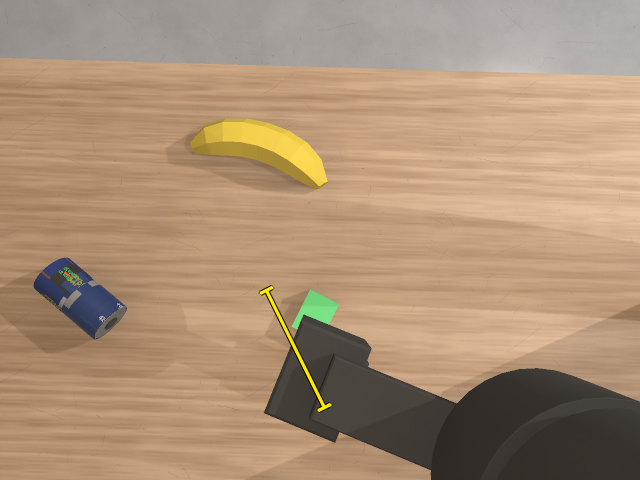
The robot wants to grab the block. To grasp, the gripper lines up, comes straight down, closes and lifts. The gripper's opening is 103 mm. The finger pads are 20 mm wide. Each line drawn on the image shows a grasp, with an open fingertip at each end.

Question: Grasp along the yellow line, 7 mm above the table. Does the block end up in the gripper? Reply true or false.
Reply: false
